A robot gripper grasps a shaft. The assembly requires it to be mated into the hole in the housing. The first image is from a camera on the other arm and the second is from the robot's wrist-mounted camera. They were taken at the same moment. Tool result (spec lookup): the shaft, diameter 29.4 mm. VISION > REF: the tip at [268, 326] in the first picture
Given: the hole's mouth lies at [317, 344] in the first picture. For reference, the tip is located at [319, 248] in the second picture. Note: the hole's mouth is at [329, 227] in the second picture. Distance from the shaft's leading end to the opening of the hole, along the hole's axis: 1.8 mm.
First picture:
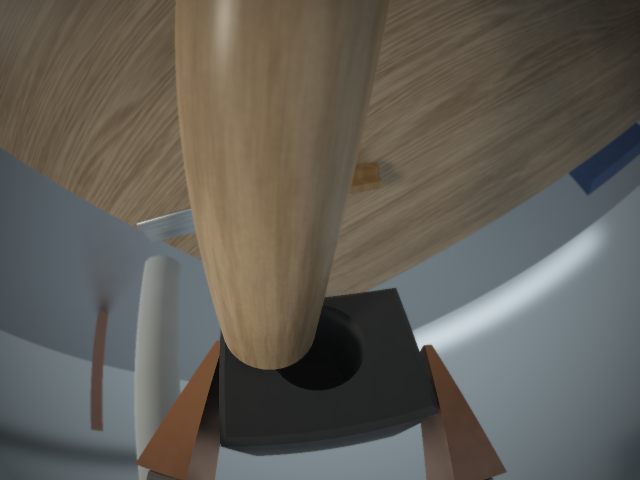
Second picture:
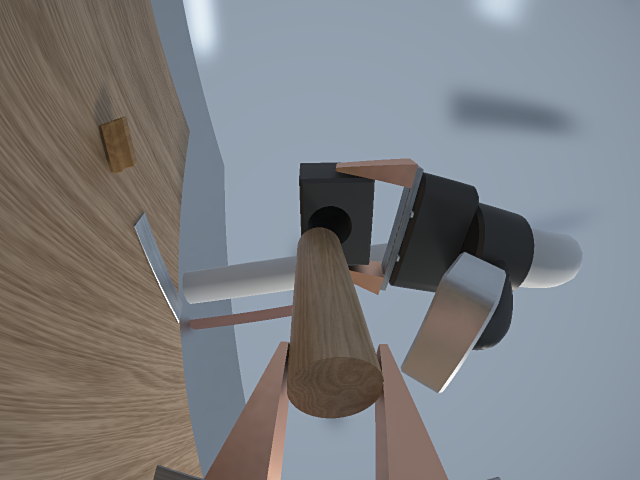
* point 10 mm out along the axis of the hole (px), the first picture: [317, 330]
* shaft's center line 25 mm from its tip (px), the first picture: [267, 276]
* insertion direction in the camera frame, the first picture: [-0.02, 0.72, 0.70]
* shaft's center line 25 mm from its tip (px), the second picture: [320, 263]
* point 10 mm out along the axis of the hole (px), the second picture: [331, 233]
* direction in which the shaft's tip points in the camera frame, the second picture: [-0.04, -0.33, 0.94]
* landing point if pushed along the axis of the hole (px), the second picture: [318, 247]
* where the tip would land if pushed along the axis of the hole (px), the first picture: [269, 329]

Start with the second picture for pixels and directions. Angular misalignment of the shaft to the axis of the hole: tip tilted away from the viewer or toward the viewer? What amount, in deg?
away, 7°

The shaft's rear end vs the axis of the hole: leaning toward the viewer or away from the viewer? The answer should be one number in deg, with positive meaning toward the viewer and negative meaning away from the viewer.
7

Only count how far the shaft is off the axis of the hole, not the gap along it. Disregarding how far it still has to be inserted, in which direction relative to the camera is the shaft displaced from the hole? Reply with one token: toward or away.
away

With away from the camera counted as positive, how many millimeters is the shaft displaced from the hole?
13 mm

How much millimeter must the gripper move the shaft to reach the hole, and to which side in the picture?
9 mm to the right

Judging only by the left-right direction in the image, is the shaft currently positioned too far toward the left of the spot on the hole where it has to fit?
Yes

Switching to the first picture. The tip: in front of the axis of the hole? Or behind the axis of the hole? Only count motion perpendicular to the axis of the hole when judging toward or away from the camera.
behind
